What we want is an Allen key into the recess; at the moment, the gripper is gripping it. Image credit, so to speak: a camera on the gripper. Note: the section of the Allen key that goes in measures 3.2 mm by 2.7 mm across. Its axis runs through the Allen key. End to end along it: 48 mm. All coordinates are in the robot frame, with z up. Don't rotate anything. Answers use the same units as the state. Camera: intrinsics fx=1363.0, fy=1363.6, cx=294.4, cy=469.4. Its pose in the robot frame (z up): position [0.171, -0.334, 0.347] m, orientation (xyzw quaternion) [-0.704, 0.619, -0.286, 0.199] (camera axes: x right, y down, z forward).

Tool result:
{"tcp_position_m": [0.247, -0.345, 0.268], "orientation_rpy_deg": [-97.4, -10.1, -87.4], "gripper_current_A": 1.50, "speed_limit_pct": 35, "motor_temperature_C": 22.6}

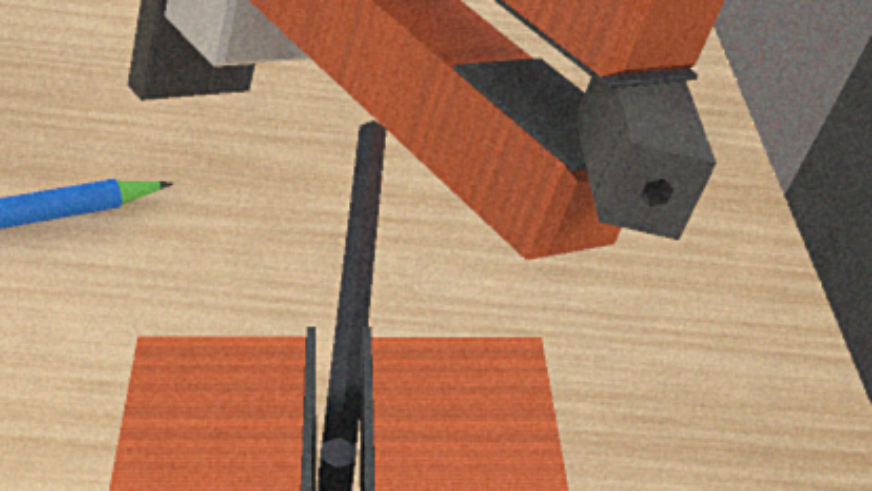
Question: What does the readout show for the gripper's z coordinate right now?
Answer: 0.268
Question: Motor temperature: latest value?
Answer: 22.6 C
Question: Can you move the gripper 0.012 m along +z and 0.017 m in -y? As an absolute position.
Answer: [0.247, -0.362, 0.280]
